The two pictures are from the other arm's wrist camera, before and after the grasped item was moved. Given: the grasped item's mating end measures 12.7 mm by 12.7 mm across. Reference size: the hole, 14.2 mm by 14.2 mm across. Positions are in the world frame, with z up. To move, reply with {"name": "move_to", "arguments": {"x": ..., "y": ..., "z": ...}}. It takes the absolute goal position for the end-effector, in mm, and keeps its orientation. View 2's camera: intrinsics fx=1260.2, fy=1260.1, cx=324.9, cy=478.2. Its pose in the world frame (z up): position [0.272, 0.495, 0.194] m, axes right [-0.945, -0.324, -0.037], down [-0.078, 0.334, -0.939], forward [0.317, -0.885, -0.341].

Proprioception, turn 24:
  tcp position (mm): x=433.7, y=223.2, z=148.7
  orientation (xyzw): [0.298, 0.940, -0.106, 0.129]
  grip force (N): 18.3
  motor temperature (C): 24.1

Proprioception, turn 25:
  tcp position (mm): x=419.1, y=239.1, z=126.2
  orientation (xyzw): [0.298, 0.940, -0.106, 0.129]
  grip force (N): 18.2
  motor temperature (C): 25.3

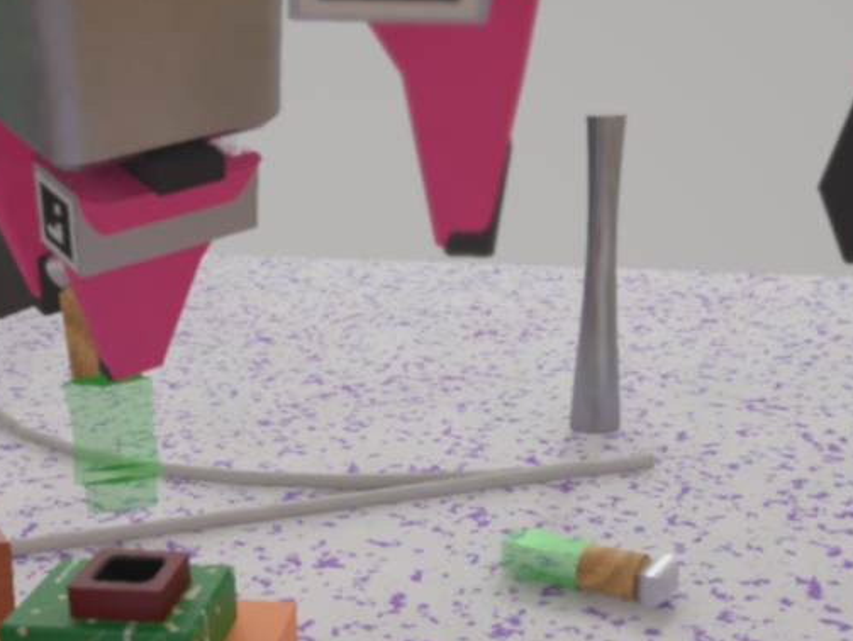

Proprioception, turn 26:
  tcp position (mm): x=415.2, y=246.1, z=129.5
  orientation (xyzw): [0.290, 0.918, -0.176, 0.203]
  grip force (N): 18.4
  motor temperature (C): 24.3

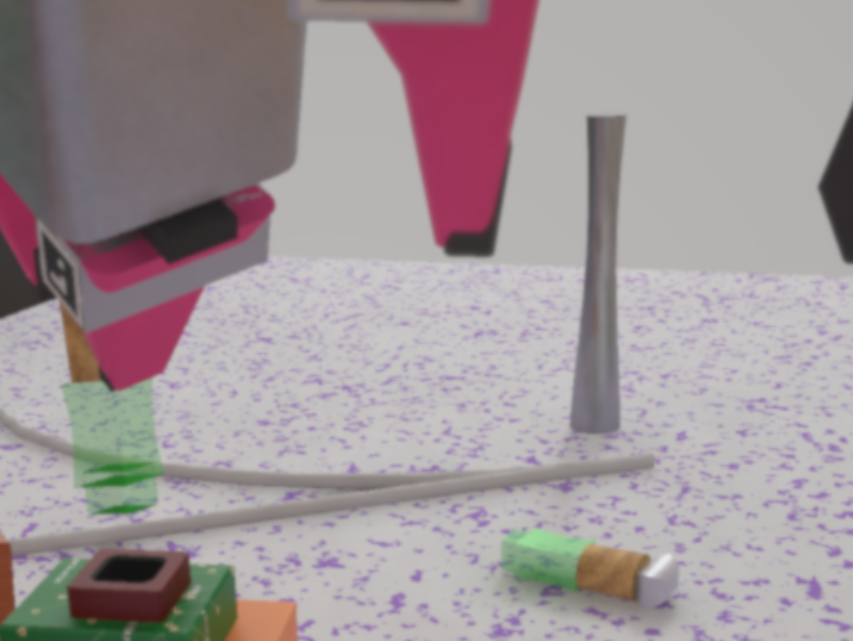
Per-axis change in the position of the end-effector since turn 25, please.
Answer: x=-3.9, y=7.0, z=3.3
